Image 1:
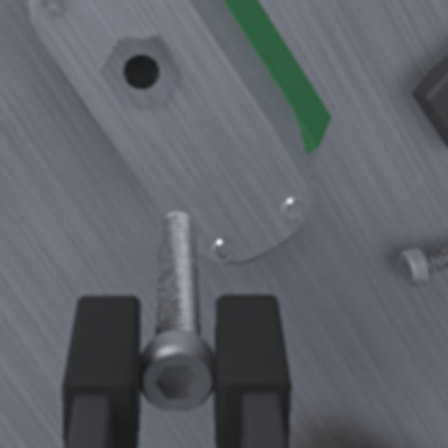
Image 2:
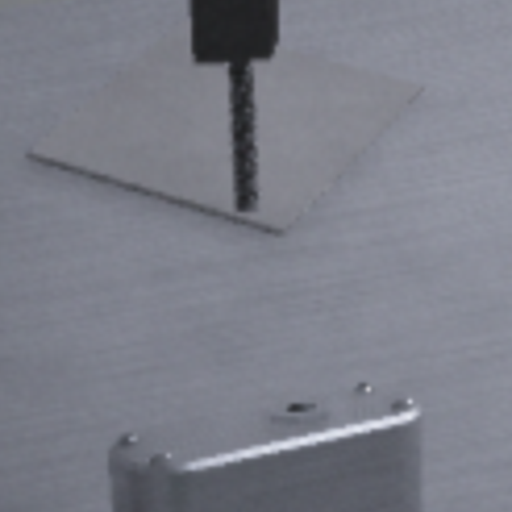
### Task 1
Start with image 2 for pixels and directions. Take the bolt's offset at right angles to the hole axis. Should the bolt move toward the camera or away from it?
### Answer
away
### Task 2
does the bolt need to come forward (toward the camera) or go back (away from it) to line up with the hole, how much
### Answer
back, 6 mm
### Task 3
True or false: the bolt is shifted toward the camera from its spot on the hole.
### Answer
True
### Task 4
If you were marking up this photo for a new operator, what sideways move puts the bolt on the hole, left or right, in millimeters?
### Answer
Right, 9 mm
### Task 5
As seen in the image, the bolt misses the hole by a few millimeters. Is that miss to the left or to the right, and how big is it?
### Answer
To the left, 9 mm
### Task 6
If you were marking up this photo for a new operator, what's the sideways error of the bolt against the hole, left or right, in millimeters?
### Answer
Left, 9 mm
